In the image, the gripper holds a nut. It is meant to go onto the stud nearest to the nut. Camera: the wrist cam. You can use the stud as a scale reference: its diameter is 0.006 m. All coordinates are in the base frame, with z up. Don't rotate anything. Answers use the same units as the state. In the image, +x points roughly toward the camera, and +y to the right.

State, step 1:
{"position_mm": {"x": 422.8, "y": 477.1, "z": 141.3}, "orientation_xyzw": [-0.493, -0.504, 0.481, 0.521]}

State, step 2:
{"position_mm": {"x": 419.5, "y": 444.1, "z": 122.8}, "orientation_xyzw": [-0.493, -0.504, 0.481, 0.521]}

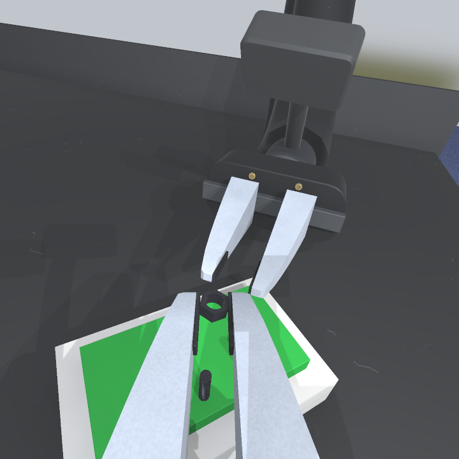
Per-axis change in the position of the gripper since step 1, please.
{"x": -3.3, "y": -33.0, "z": -18.5}
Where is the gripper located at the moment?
{"x": 419.5, "y": 444.1, "z": 122.8}
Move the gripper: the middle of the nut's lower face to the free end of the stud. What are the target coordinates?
{"x": 415.5, "y": 443.9, "z": 66.4}
